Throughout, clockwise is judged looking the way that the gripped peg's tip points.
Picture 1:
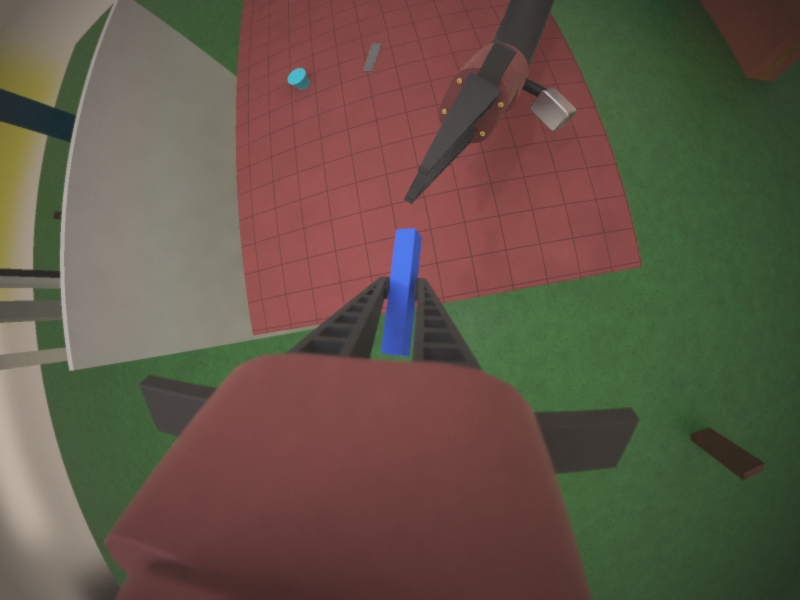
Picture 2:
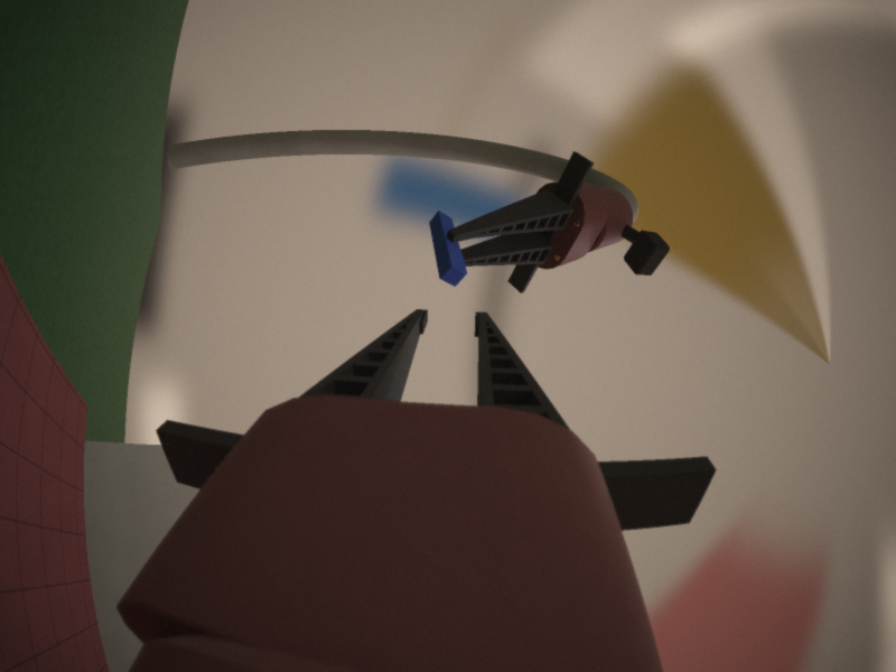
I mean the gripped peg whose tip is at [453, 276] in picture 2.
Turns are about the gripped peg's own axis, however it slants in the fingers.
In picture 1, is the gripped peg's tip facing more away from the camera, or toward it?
away

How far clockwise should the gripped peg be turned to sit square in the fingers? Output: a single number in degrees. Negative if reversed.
20
